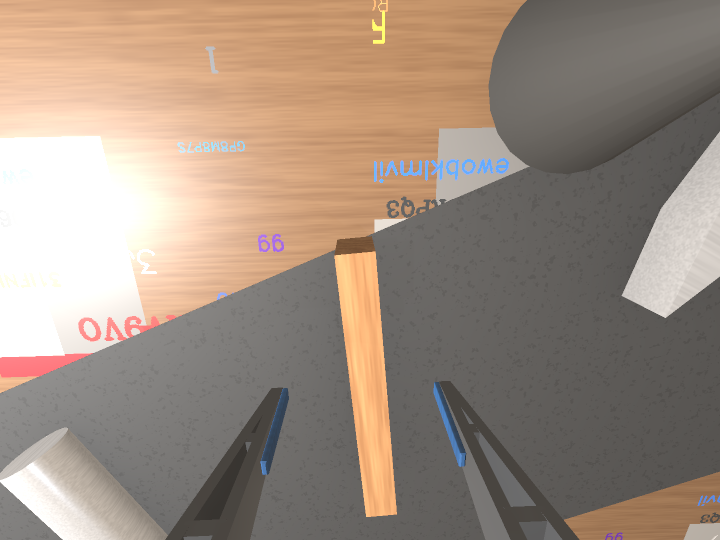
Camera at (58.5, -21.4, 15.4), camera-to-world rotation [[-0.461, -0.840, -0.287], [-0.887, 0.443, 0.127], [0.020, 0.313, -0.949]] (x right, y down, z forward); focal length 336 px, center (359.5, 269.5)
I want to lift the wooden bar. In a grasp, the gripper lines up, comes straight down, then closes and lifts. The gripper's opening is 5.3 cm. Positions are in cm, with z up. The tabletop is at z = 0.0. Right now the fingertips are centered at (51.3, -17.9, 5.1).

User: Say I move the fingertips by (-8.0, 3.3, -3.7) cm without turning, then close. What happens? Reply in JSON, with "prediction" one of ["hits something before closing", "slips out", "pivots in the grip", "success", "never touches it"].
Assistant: {"prediction": "success"}

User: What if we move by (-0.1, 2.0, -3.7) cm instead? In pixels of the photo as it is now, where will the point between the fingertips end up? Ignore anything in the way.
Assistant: (323, 357)

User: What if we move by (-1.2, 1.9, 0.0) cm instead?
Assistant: (330, 433)

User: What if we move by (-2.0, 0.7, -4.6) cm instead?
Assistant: (364, 366)

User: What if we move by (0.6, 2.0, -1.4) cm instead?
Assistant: (311, 376)

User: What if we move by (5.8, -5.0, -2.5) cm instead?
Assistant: (408, 175)

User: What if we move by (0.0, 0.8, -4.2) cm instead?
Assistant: (345, 340)

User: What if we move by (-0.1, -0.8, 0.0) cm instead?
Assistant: (382, 382)

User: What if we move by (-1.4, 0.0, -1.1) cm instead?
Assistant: (376, 397)
